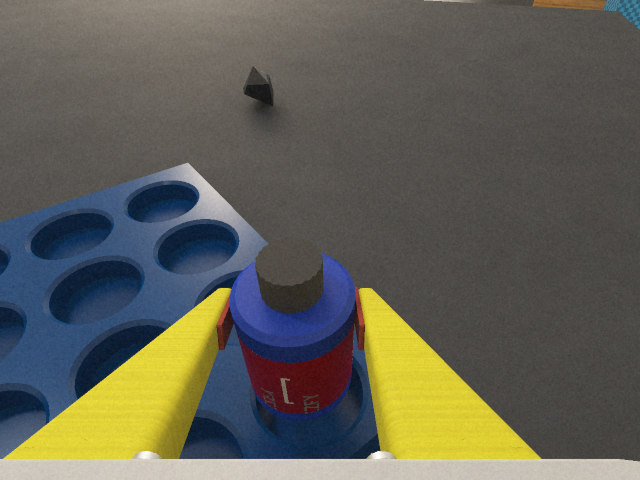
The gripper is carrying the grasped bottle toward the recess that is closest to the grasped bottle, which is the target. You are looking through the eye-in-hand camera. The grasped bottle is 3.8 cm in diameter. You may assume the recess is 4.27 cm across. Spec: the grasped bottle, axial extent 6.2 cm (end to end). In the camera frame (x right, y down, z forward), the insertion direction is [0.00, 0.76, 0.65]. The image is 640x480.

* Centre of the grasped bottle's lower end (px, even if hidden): (301, 373)
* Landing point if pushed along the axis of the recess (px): (302, 386)
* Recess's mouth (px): (309, 387)
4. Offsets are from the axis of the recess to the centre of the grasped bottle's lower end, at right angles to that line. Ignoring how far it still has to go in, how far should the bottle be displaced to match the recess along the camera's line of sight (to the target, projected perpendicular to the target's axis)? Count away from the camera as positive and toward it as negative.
-0.9 mm
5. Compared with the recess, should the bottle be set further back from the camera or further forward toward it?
Further forward
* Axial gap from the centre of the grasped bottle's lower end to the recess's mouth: 9.2 mm
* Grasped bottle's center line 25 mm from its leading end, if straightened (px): (299, 333)
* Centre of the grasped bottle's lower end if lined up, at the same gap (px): (308, 375)
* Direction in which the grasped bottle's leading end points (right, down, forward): [0.03, 0.73, 0.68]
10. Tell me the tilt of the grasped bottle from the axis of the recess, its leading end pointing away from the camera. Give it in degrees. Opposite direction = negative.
2
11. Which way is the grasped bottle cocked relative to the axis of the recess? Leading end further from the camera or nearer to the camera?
Further
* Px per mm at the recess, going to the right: 2.5
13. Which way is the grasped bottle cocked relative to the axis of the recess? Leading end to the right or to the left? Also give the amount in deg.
2° right
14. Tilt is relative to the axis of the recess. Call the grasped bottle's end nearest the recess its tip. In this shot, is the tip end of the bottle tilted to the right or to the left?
It's tilted to the right.
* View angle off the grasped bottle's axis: 29°
